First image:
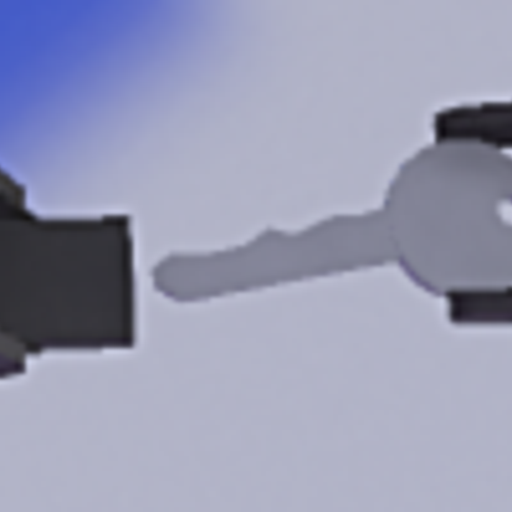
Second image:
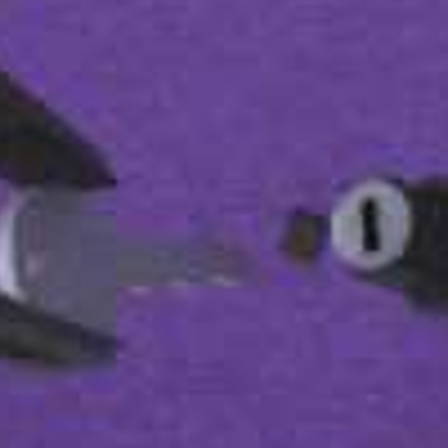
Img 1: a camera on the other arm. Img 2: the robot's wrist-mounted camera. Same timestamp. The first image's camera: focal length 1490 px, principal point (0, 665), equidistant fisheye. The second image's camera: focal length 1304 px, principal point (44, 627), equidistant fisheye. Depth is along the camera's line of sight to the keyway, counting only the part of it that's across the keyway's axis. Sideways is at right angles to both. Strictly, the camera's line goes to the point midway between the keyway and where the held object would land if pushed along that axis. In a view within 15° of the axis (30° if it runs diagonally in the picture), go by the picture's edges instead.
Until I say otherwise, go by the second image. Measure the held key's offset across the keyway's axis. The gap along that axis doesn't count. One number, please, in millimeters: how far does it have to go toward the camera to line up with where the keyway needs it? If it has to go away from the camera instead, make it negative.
+16.1 mm
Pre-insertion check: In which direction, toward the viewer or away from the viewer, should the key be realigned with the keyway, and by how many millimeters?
Toward the viewer, 16.1 mm
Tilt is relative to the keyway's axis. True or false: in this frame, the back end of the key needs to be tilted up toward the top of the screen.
True
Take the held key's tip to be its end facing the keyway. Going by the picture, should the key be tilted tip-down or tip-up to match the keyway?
tip-down
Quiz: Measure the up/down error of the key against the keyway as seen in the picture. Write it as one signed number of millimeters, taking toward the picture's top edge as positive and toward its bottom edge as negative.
-13.2 mm
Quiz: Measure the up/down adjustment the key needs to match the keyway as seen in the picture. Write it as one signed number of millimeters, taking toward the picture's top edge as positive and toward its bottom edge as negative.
+13.2 mm
